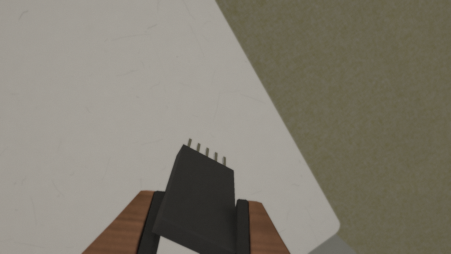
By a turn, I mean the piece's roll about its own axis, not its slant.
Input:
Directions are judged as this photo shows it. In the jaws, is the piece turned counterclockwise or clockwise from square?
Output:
clockwise

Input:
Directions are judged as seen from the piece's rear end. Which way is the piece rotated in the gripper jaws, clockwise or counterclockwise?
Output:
clockwise

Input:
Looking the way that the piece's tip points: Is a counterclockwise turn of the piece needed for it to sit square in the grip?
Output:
yes

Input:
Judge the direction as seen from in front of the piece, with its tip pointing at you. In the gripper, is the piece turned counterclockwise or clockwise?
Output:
counterclockwise
